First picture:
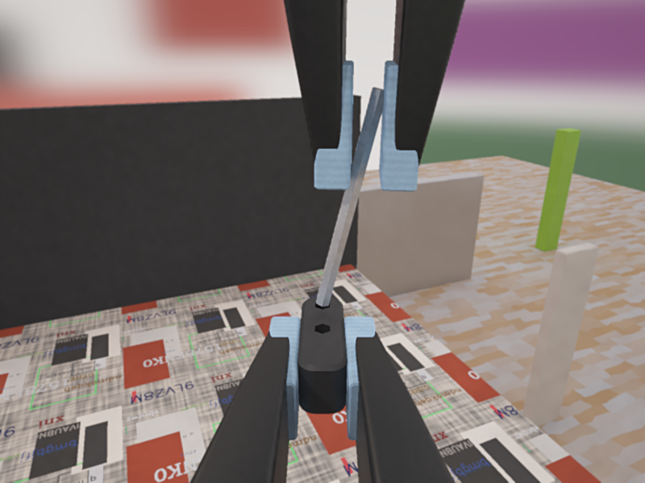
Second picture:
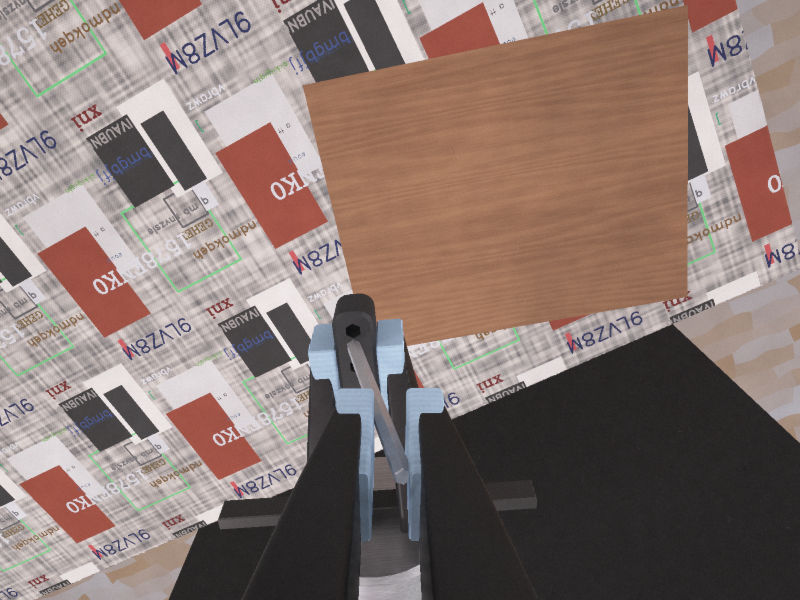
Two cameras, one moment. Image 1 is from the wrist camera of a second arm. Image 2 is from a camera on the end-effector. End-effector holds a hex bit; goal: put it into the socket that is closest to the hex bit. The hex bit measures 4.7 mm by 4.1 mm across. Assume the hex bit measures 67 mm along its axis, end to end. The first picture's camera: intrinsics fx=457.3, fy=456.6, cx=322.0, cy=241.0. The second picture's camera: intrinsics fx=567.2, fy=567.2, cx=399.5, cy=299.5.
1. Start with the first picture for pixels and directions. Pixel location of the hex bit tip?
[322, 303]
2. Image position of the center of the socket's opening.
[322, 305]
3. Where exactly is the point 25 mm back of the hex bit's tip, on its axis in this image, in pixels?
[341, 232]
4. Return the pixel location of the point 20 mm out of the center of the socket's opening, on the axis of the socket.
[322, 250]
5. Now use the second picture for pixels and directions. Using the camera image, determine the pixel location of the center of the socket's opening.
[353, 331]
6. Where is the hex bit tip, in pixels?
[353, 345]
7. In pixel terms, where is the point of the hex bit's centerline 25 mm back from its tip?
[367, 383]
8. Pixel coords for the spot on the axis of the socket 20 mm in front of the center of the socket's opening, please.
[348, 361]
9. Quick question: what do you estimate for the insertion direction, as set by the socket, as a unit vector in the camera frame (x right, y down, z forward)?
[-0.01, -0.40, 0.92]
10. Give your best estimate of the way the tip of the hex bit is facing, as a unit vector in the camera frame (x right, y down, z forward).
[-0.24, -0.36, 0.90]
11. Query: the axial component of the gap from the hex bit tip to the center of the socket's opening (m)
0.0030 m
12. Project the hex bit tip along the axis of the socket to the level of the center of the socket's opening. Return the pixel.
[353, 341]
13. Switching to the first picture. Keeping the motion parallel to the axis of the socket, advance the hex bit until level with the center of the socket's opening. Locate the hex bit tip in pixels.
[322, 311]
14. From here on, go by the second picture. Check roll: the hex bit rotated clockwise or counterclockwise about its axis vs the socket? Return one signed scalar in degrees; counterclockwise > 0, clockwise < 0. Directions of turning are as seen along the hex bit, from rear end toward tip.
-2
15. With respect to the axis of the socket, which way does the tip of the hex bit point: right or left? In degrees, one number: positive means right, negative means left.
-13
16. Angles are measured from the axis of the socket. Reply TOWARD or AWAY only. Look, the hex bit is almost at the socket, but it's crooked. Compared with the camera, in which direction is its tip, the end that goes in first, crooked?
AWAY
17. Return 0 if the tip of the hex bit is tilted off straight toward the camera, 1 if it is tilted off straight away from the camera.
1
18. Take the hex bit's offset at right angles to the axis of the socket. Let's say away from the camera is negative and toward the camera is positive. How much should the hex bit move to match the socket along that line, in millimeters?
+3.8 mm
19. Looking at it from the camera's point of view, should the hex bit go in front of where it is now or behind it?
front
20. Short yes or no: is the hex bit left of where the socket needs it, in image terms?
No
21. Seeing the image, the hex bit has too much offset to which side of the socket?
The right
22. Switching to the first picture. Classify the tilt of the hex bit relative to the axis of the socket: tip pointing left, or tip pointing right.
Left
